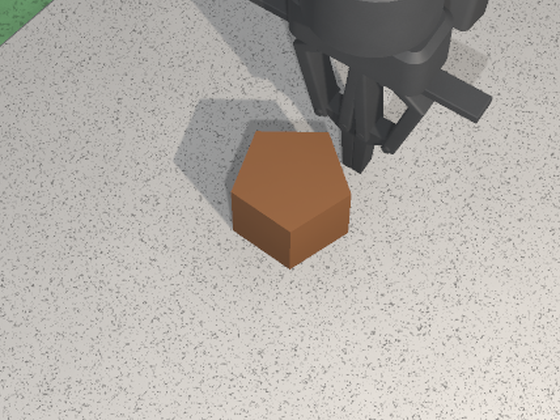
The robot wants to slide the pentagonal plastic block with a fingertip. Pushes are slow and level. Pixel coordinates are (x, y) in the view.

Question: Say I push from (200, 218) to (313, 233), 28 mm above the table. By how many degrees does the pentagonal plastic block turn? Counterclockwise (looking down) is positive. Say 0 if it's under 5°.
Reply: 22
